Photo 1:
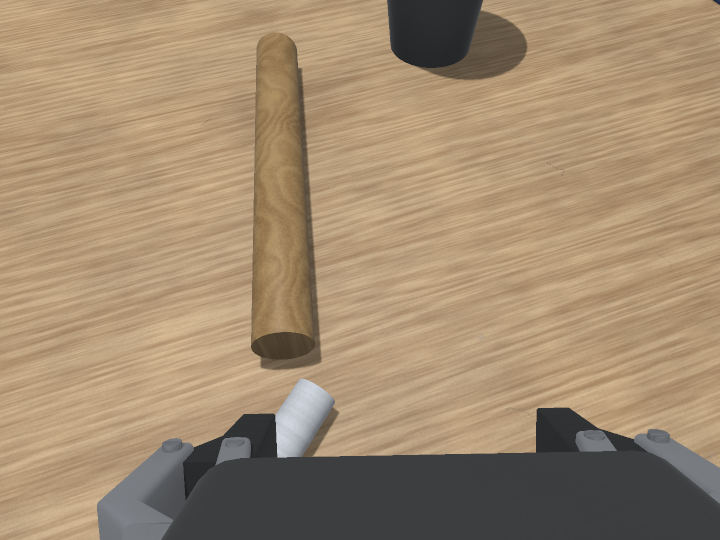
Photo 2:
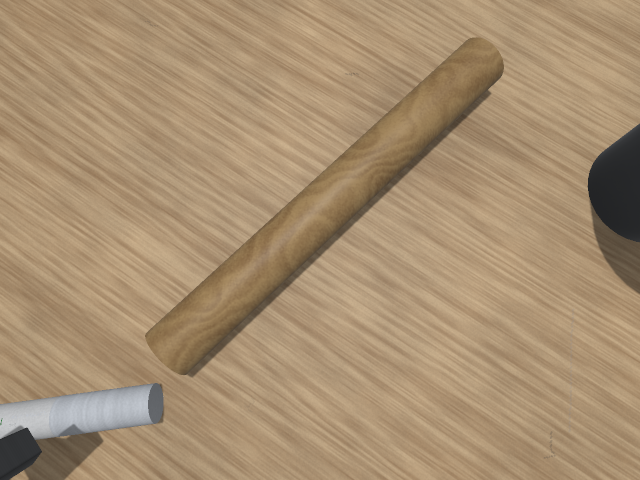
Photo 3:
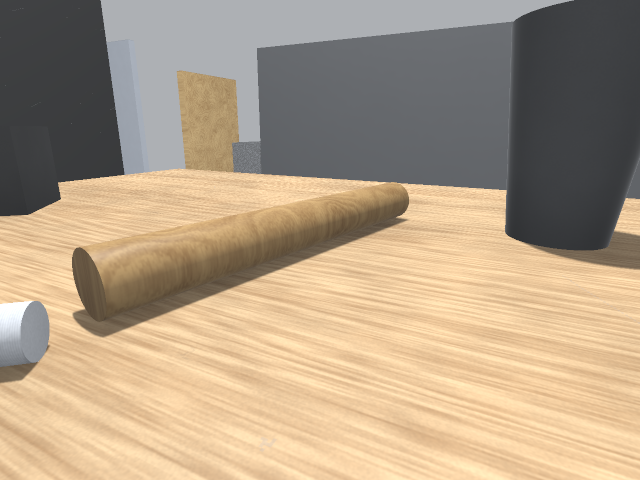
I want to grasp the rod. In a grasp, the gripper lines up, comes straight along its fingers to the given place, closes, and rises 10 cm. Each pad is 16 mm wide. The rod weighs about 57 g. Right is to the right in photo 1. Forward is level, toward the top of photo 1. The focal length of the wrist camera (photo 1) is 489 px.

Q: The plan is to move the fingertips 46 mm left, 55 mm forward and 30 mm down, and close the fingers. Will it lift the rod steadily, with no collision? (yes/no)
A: yes

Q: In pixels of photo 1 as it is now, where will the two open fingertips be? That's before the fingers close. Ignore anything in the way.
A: [189, 321] and [374, 316]

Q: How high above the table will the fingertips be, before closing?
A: 13 mm
